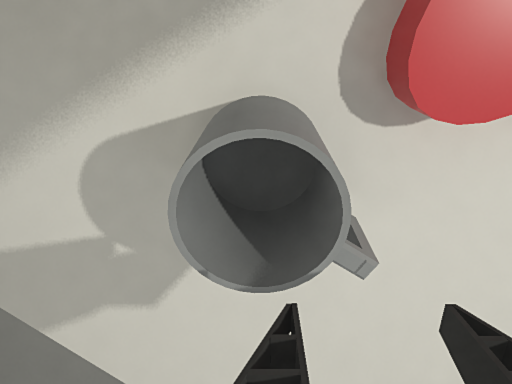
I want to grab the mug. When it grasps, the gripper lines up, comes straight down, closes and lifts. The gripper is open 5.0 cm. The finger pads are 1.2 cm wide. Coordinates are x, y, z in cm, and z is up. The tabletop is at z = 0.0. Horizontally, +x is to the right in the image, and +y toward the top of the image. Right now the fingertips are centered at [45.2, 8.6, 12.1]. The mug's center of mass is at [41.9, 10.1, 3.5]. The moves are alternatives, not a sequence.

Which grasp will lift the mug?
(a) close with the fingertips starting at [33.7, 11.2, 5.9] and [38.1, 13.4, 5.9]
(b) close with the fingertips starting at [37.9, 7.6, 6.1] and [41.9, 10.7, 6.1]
(b)

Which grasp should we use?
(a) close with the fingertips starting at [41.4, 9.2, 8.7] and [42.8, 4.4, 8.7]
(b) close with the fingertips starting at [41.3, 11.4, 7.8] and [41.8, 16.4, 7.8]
(b)

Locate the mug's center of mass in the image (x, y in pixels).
[269, 184]

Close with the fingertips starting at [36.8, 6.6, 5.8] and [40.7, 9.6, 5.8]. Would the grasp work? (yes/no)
yes

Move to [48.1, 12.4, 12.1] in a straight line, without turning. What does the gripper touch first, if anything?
Nothing

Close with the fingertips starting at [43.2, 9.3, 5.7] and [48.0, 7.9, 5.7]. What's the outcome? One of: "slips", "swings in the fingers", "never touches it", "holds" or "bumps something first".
holds

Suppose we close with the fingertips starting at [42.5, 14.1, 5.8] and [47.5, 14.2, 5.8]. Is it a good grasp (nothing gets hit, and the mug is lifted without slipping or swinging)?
No

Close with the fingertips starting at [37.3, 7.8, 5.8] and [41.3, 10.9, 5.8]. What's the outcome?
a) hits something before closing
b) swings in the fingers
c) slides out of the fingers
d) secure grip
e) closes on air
d

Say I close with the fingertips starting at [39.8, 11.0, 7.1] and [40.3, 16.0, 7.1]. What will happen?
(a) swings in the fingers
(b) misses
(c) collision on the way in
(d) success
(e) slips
d

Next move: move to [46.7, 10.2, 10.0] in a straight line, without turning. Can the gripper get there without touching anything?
Yes.
